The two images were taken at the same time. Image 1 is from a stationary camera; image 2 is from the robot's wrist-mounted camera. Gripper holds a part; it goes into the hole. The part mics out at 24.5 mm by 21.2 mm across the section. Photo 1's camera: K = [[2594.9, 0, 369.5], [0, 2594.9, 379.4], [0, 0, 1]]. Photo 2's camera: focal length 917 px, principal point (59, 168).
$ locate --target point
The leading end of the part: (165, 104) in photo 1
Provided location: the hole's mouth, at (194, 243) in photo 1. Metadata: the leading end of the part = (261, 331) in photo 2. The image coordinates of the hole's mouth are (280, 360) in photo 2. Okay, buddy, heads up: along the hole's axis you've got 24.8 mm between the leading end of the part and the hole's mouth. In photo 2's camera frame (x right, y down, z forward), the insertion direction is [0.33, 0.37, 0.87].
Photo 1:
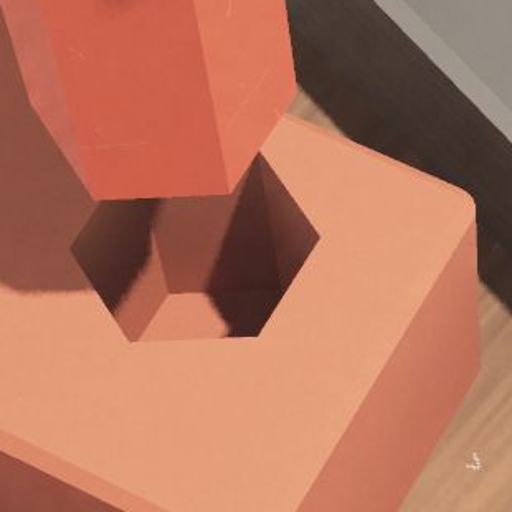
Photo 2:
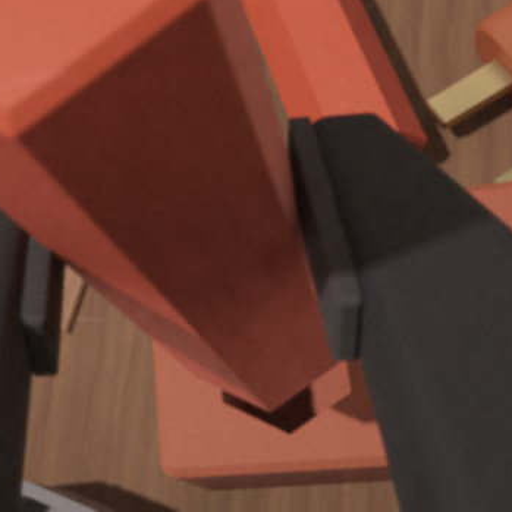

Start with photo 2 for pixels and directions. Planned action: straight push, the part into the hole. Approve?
Yes. It's lined up and straight, so slide it straight in.
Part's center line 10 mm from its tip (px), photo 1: (151, 41)
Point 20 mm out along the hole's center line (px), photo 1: (170, 134)
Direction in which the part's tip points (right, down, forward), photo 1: [0.05, 0.46, 0.89]
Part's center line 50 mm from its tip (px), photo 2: (196, 229)
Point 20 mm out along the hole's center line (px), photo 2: (265, 336)
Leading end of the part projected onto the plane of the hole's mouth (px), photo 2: (281, 362)
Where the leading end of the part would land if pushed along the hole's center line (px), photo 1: (195, 241)
